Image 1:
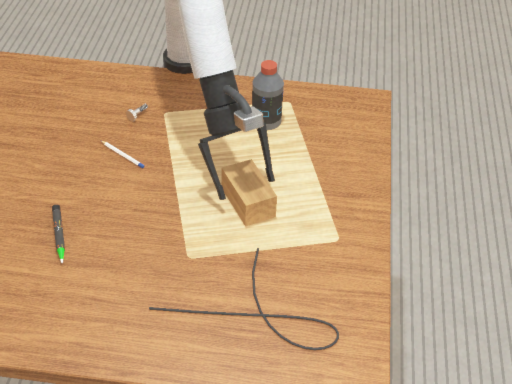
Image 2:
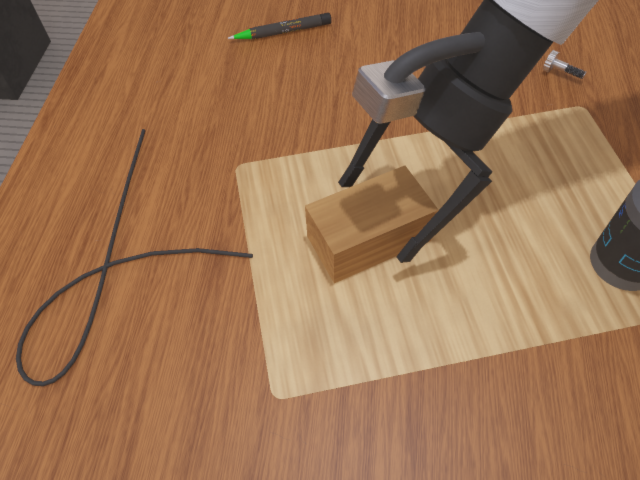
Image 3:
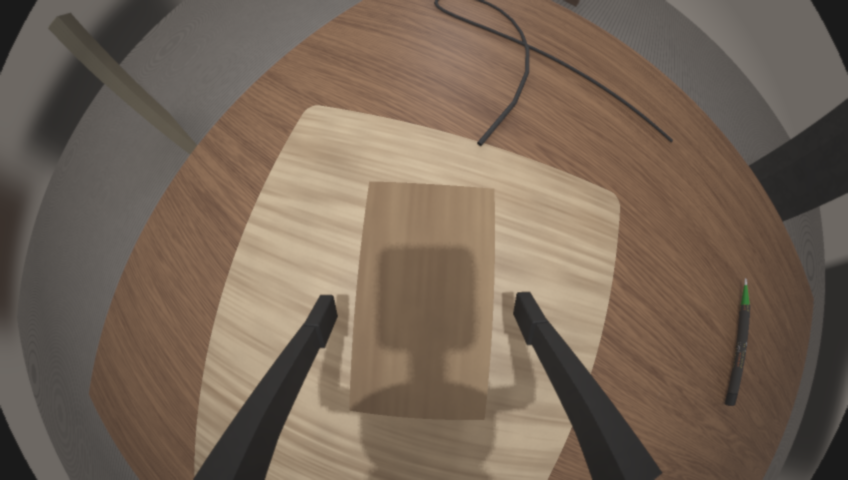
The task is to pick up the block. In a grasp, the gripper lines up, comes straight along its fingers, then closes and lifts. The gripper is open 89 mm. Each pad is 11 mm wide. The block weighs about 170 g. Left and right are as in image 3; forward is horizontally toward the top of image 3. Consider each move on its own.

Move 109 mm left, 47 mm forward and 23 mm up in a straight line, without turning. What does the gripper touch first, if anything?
The block

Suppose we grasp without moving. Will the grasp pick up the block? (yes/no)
yes

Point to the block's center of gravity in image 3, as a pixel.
[424, 301]

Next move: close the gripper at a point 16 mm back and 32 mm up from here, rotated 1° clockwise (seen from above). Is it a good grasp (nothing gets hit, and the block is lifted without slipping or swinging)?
No

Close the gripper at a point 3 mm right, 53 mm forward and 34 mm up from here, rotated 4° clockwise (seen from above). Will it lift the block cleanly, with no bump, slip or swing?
No

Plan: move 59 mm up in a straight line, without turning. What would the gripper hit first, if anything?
Nothing

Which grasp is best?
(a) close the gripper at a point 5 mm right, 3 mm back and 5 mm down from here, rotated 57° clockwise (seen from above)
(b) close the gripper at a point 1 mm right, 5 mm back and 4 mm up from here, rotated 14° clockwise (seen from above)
(b)

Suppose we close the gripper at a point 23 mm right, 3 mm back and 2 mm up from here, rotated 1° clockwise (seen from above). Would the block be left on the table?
Yes

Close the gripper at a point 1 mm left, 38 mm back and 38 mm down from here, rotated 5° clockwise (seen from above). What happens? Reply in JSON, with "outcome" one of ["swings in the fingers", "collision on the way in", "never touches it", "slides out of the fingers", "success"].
{"outcome": "collision on the way in"}
